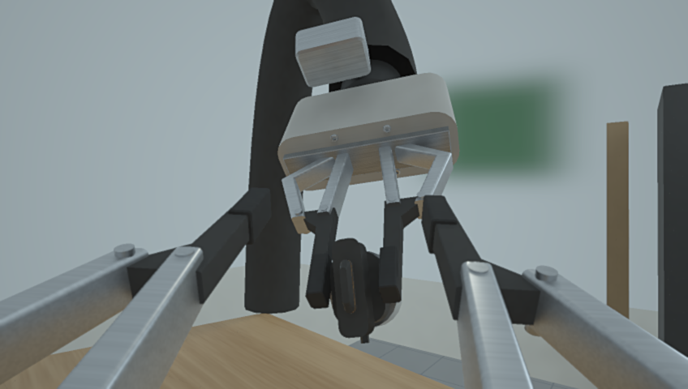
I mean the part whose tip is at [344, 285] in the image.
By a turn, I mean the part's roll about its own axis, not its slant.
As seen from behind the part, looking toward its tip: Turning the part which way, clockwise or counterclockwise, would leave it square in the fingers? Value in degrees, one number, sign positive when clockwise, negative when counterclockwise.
-2
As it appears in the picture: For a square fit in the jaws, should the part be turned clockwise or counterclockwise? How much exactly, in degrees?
Clockwise, 2°
